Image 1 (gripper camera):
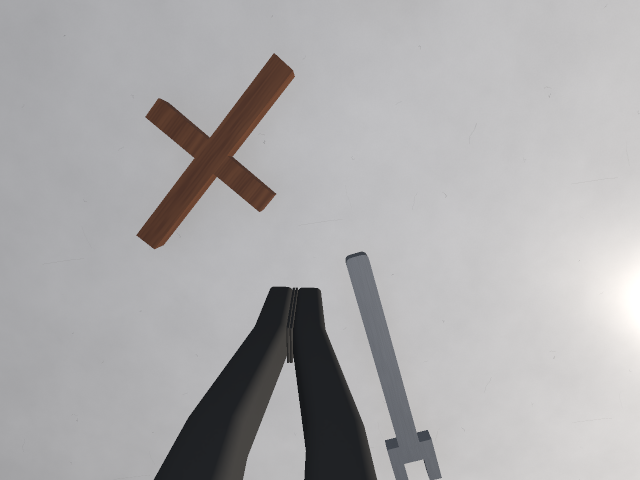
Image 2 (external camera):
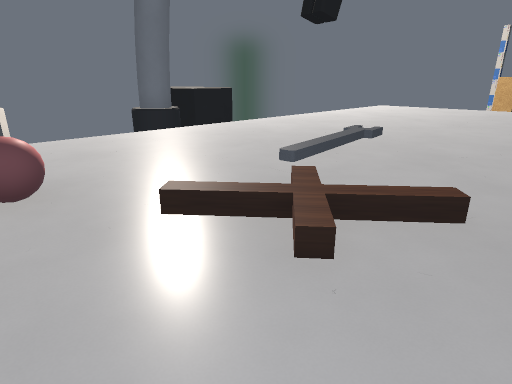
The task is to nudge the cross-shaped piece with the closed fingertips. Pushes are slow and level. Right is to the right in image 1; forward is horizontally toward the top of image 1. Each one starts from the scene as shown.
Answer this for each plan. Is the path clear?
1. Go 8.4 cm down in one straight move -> Yes
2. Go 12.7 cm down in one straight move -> No
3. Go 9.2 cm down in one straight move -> Yes
